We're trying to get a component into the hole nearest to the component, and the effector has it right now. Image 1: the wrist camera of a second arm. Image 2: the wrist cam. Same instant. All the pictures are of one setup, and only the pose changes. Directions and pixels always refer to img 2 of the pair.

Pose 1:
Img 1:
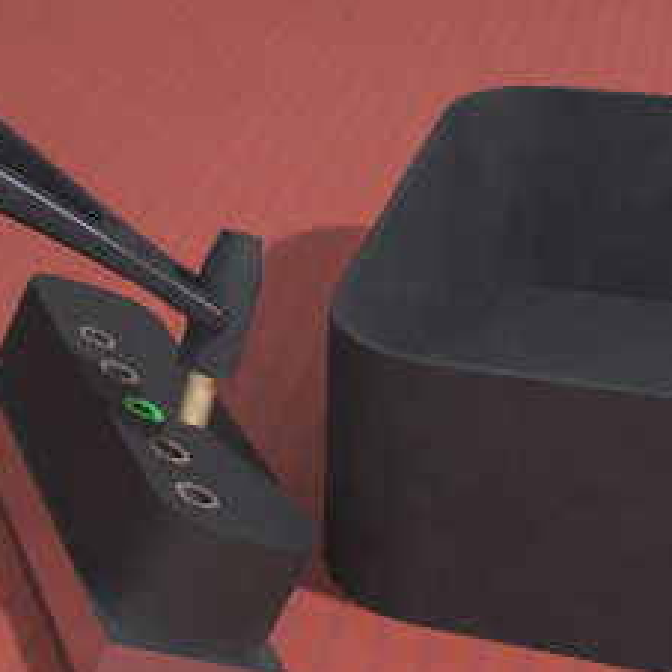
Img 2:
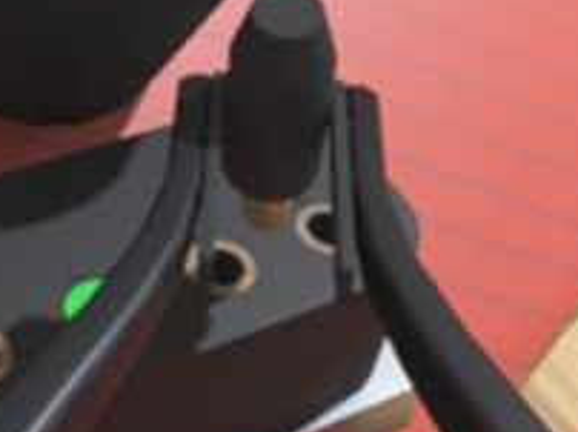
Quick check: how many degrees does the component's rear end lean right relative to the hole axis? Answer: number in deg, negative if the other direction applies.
-5

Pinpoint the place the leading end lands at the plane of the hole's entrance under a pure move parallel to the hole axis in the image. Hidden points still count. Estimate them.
(251, 259)

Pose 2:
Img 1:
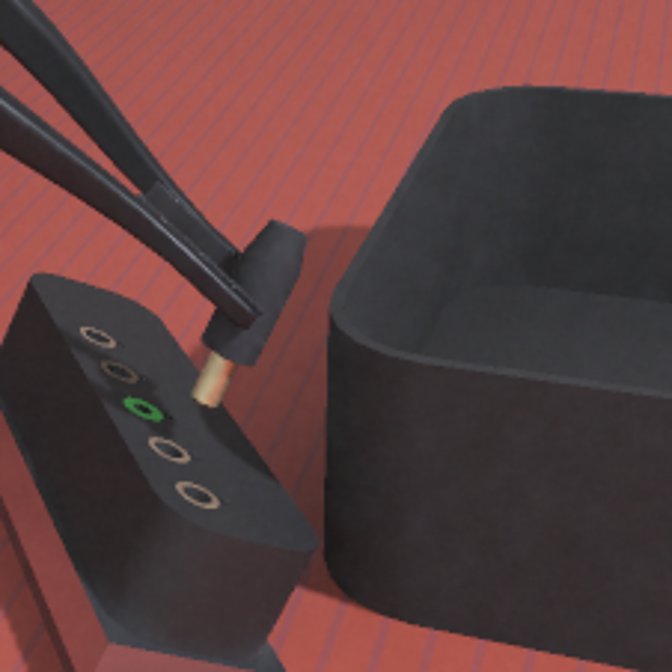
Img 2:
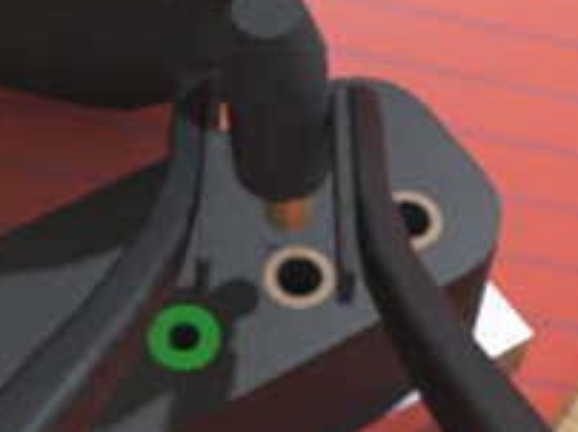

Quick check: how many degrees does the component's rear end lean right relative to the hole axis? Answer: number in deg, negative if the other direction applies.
-4

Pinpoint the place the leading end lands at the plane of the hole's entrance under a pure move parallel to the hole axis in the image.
(285, 264)

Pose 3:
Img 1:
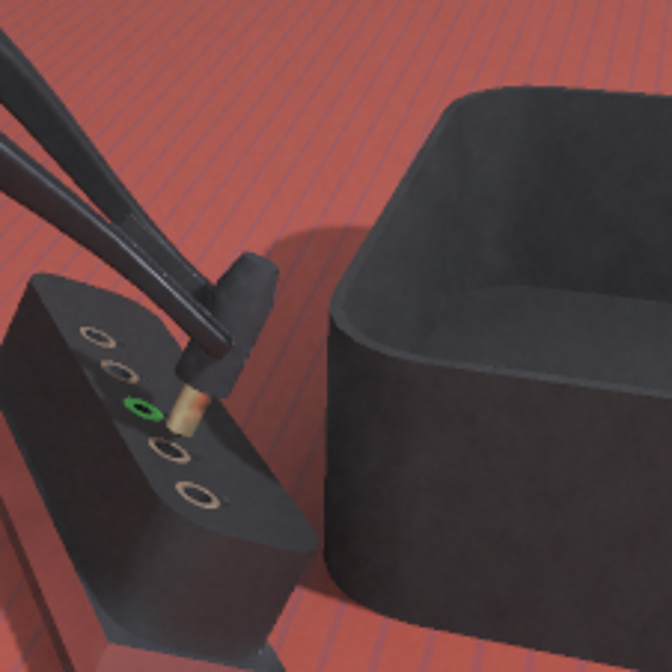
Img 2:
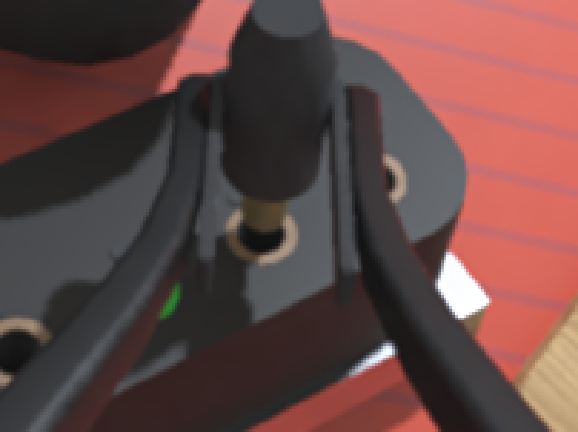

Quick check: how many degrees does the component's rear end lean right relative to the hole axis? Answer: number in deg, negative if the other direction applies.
0

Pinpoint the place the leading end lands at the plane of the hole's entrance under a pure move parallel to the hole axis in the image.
(261, 233)
